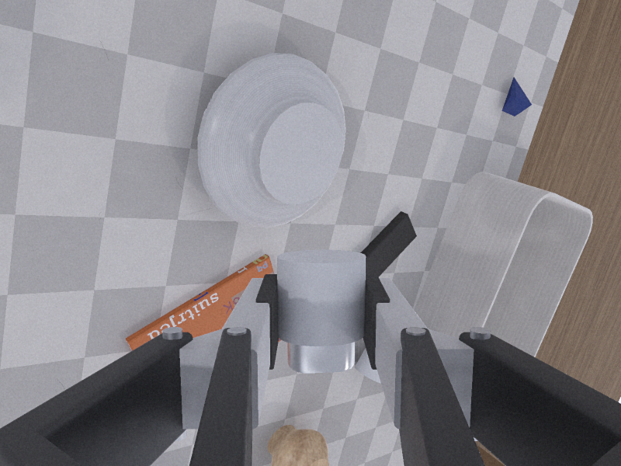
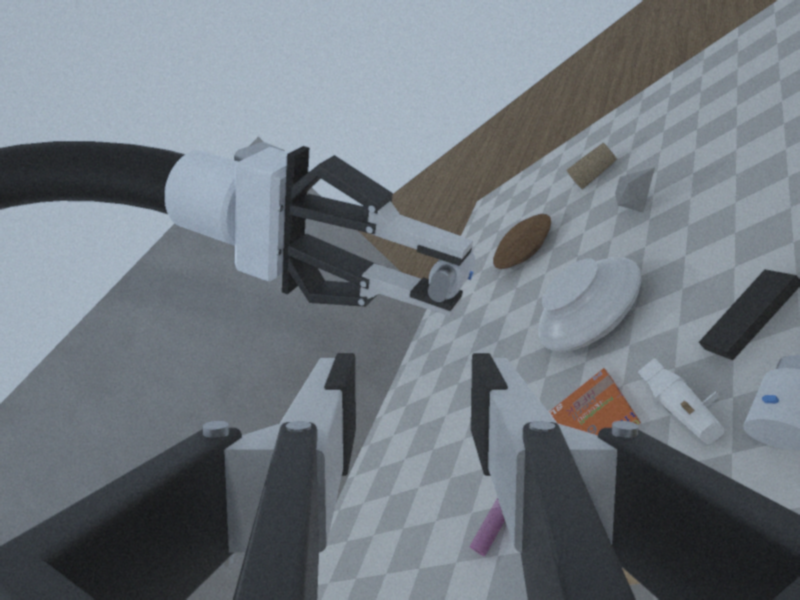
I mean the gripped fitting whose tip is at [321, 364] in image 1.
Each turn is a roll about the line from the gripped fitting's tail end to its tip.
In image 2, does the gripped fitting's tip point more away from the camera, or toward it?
toward
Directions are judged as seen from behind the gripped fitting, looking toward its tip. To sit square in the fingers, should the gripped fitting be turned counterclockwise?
no
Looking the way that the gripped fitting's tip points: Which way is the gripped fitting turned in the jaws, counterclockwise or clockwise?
counterclockwise
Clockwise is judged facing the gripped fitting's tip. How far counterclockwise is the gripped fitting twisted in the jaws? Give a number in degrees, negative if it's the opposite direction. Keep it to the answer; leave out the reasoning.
-5
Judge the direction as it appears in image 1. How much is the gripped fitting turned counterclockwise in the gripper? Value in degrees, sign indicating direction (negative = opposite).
5
